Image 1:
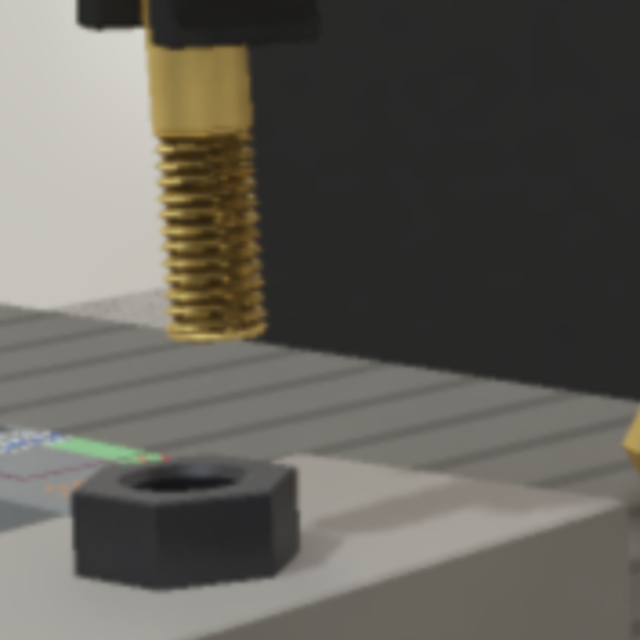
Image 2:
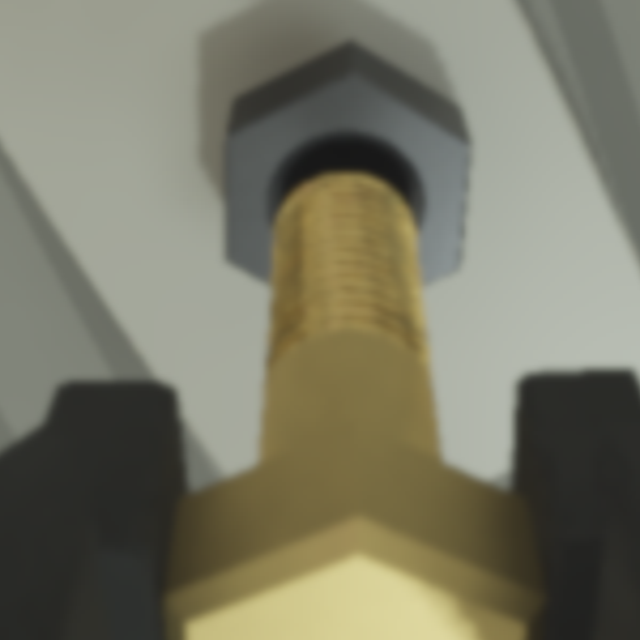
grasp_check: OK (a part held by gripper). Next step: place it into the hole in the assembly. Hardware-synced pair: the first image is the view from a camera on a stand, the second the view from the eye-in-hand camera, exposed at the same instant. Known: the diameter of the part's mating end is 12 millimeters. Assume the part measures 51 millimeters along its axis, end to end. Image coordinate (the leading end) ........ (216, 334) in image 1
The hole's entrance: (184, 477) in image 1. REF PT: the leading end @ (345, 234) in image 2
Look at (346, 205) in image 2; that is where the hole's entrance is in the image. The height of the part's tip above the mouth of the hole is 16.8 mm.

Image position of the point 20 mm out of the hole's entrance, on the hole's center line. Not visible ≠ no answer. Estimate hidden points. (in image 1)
(176, 311)
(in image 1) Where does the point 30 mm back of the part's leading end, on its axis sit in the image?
(198, 81)
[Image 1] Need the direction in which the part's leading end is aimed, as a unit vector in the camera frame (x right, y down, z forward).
[0.05, 0.98, 0.20]
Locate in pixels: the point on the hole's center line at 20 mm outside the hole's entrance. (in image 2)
(349, 303)
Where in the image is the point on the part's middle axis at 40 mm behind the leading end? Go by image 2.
(351, 550)
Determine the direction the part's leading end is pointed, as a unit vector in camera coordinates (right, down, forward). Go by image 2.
[-0.01, -0.38, 0.93]
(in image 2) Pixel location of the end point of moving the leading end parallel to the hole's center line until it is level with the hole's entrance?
(343, 159)
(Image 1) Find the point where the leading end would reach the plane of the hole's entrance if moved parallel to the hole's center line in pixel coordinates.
(223, 472)
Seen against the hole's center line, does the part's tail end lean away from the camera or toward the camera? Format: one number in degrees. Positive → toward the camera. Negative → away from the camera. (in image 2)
-1
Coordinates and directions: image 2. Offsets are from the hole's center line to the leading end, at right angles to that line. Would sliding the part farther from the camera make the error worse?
No
